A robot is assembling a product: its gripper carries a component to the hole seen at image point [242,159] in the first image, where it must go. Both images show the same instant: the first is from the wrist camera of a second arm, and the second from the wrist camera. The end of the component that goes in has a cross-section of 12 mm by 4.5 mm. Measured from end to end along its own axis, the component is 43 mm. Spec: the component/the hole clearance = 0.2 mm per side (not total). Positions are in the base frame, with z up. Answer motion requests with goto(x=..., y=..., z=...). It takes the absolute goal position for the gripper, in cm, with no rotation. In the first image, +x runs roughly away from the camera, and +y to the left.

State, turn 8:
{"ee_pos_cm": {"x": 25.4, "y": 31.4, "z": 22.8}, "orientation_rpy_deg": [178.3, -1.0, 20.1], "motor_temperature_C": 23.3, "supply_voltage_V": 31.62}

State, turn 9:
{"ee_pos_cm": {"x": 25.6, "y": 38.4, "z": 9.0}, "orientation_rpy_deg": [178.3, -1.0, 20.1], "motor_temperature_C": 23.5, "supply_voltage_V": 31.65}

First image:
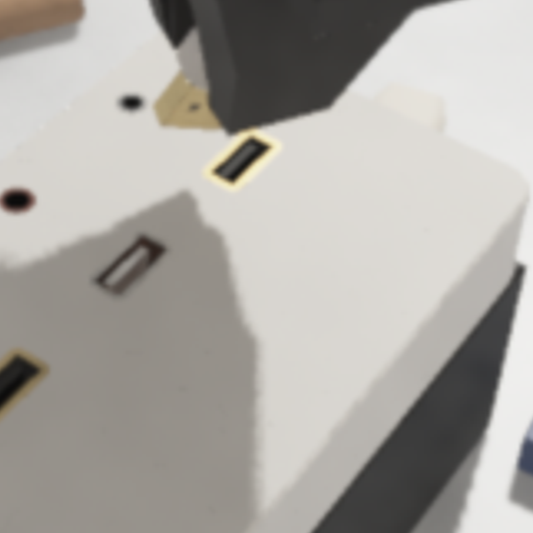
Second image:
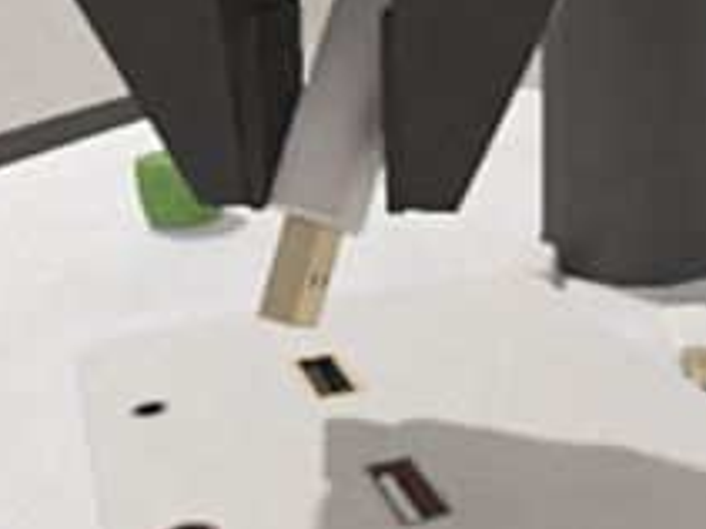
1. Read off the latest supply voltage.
31.65 V
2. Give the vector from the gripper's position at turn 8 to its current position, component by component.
{"x": 0.2, "y": 7.0, "z": -13.8}
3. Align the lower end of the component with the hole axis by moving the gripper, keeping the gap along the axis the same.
goto(x=25.9, y=37.4, z=9.0)
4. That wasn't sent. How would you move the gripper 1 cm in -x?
goto(x=24.6, y=38.4, z=9.0)
